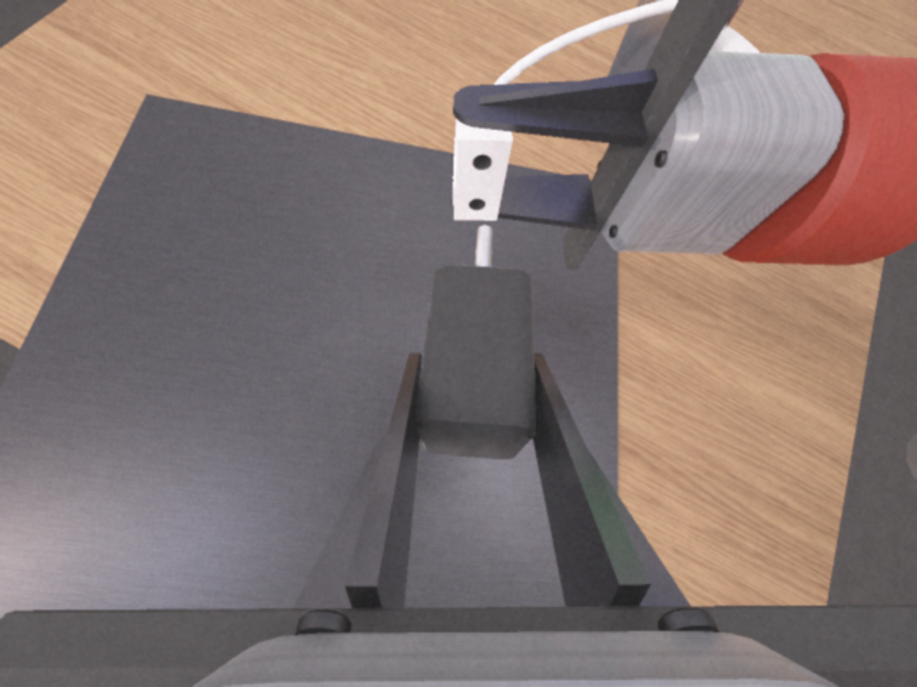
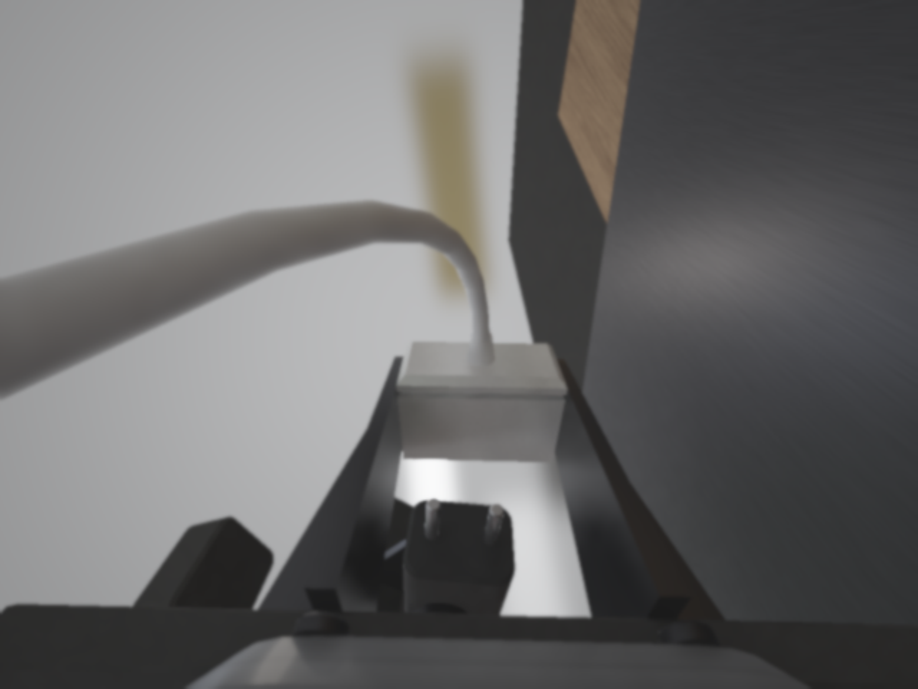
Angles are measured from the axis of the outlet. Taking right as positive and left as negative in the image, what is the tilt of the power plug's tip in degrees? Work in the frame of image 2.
3.7°
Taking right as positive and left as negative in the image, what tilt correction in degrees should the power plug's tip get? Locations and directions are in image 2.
-3.7°
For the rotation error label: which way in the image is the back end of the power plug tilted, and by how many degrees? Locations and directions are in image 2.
Left, 3.7°
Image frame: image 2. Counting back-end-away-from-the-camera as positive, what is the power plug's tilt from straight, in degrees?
4.6 degrees
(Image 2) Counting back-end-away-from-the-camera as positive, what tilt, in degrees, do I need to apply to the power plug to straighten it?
-4.6 degrees
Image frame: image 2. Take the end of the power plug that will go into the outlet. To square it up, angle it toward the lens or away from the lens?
Away from the lens
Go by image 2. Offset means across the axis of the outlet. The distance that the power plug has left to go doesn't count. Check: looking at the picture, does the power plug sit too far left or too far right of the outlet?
Too far left
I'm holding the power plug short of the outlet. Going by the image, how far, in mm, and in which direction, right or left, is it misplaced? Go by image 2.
2.3 mm, left
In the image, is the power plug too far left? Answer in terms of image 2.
Yes
